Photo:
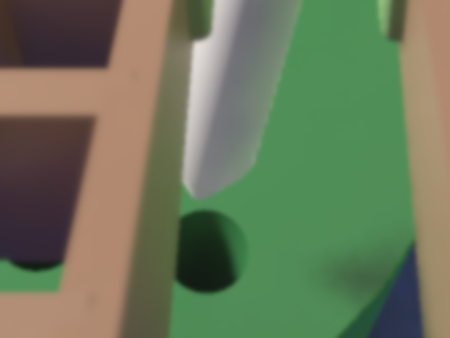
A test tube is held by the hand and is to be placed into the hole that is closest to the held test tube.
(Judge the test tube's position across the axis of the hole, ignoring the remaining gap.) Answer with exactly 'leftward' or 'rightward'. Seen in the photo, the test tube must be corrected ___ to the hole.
rightward
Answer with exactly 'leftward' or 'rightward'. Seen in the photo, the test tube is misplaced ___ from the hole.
leftward
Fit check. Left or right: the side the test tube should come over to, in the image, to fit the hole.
Right
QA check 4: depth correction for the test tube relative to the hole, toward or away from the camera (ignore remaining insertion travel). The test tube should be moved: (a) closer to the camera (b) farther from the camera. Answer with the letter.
b
